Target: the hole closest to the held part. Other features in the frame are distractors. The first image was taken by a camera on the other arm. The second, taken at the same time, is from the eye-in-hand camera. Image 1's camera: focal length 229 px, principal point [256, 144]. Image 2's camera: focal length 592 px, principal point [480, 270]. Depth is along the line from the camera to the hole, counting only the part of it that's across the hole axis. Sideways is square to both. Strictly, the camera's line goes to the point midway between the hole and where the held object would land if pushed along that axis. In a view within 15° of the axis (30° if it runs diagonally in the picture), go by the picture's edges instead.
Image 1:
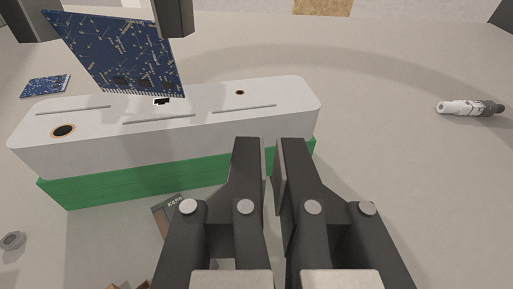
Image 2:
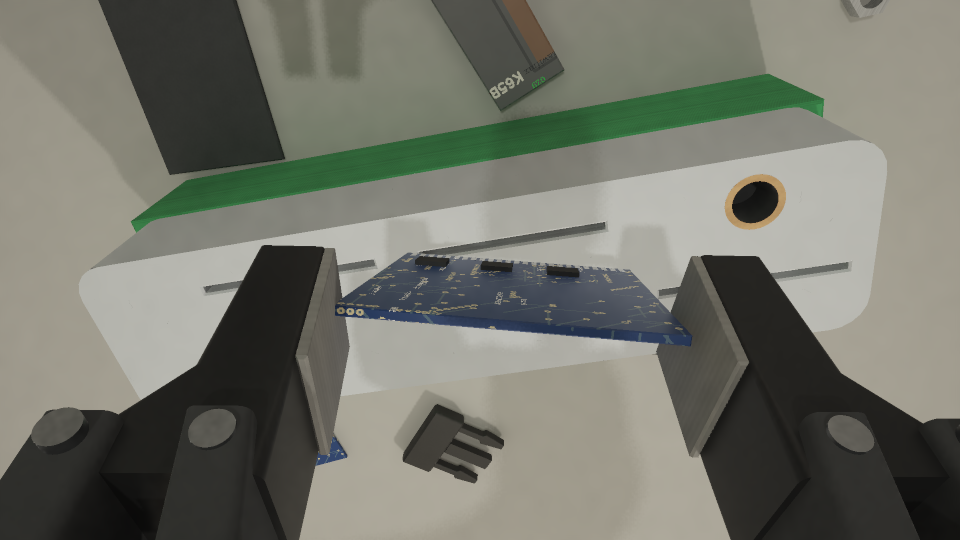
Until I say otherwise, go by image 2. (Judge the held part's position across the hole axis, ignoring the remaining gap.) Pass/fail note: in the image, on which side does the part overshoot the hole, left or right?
Right
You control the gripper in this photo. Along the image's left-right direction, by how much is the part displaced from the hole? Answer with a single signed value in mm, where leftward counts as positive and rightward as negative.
-1.2 mm
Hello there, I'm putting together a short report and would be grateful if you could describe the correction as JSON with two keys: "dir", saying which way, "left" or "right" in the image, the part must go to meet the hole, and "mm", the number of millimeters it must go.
{"dir": "left", "mm": 1.2}
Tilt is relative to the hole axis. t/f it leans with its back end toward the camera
true
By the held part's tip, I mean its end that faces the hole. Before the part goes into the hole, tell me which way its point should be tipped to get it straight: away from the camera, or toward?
Toward
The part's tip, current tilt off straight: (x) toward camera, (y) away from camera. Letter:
y
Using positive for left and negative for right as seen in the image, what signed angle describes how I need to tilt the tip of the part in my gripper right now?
2°
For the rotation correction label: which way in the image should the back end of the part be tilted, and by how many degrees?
Right, 2°
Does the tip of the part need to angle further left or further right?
Further left
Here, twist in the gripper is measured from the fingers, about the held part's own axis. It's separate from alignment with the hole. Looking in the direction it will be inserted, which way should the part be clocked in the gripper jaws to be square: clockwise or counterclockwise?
Counterclockwise
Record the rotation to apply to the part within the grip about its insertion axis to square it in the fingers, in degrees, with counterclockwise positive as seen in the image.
+2°
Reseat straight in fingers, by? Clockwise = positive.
-2°
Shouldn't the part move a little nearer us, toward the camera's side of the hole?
No
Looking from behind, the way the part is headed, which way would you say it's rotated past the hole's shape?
Clockwise.
